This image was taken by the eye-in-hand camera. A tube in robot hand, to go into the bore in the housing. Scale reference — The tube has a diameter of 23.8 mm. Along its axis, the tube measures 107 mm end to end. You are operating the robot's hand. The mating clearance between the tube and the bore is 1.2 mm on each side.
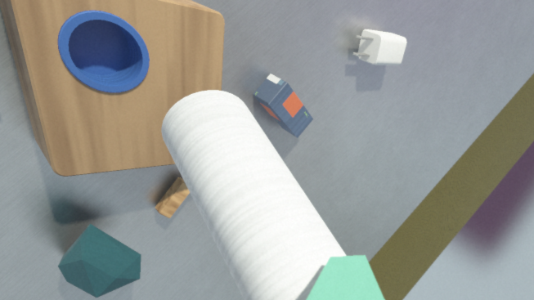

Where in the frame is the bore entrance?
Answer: [108, 54]

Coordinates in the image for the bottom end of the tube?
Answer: [209, 127]

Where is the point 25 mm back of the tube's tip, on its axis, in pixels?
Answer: [248, 194]

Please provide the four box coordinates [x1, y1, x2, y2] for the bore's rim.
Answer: [68, 19, 142, 86]

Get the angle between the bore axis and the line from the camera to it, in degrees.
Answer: 19.3

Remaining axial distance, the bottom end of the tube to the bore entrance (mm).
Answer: 92.7 mm

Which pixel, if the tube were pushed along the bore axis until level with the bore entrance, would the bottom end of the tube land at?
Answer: [98, 40]

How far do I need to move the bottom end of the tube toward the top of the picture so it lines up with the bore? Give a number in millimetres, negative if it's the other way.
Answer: -5.9

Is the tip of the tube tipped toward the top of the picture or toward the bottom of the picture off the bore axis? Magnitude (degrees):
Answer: 15.2 deg up

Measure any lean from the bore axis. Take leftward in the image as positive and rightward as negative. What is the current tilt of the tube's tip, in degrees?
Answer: -10.3°

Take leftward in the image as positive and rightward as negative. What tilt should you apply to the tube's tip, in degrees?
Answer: 10.3°

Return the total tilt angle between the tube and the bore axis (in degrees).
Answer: 18.5
